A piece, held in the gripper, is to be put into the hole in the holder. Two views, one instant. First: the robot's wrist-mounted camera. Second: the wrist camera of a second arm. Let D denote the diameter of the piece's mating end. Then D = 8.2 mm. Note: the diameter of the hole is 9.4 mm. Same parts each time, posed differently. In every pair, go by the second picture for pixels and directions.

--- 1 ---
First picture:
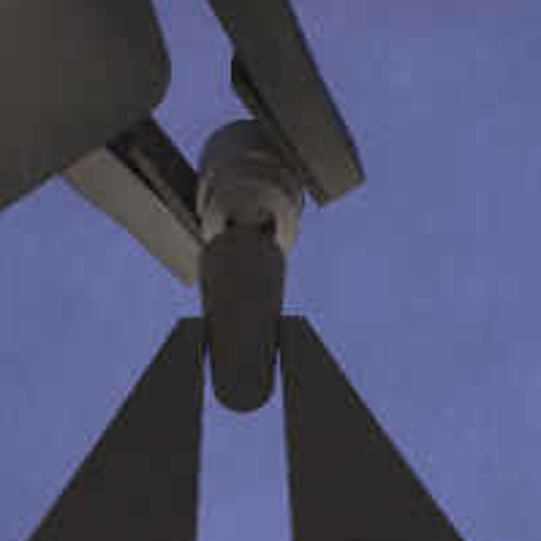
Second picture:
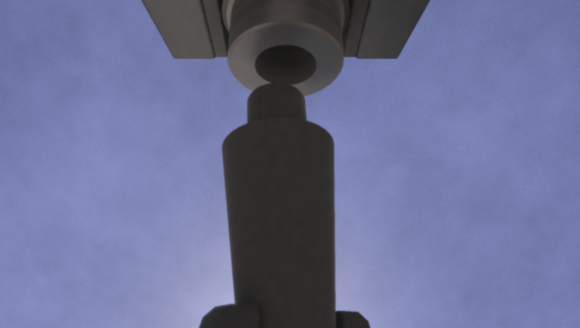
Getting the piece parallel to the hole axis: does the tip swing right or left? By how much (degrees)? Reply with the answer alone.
Right, 2.8°

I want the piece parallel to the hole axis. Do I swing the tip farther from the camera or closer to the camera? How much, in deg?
Closer, 3.6°

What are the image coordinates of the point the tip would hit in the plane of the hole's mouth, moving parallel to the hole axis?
(276, 62)

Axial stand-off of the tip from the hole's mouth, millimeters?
6.9 mm

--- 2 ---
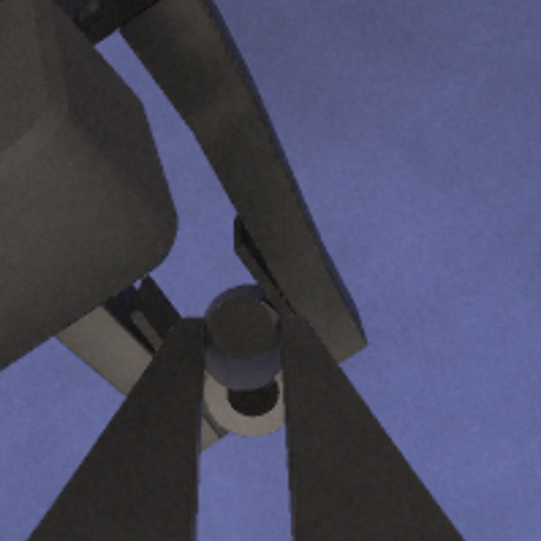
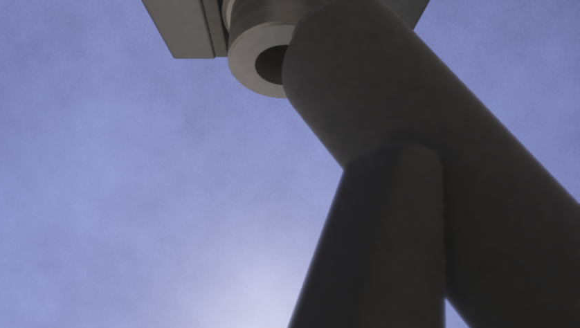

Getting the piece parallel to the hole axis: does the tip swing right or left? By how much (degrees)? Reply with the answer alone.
Right, 16.6°

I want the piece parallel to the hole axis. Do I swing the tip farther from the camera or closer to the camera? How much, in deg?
Closer, 23.8°

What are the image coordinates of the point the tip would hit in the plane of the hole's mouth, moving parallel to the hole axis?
(320, 18)

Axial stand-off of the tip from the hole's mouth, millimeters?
3.4 mm

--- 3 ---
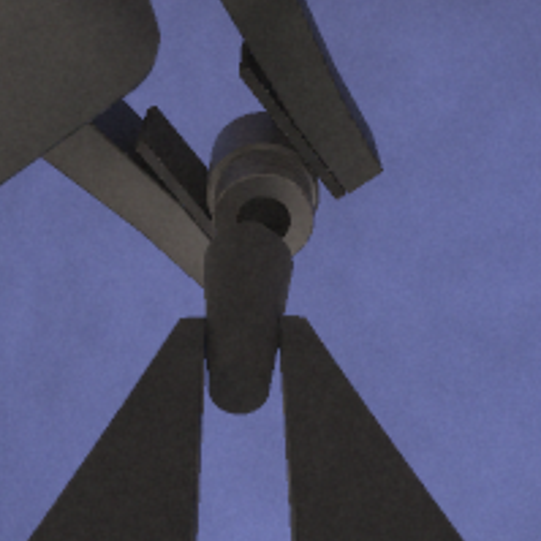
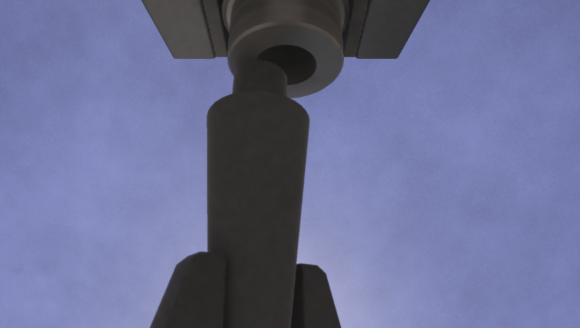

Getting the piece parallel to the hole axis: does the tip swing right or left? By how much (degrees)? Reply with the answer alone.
Left, 0.4°

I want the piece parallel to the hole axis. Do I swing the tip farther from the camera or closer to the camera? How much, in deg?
Closer, 2.0°

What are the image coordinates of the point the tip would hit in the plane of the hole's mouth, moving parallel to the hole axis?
(260, 72)

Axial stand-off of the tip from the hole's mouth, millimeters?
1.2 mm
